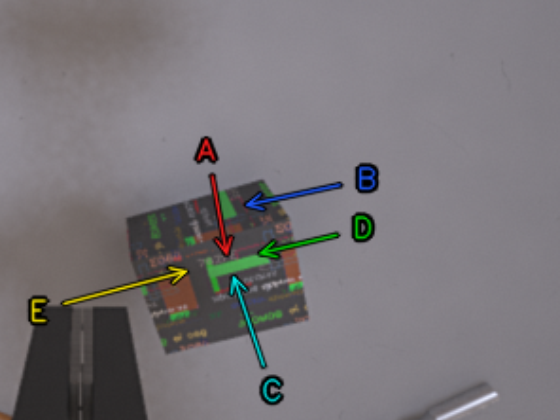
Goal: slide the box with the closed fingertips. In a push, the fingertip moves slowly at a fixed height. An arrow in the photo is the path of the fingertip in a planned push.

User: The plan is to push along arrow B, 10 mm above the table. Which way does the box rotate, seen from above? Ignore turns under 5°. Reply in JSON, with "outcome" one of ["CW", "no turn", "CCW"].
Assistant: {"outcome": "CCW"}
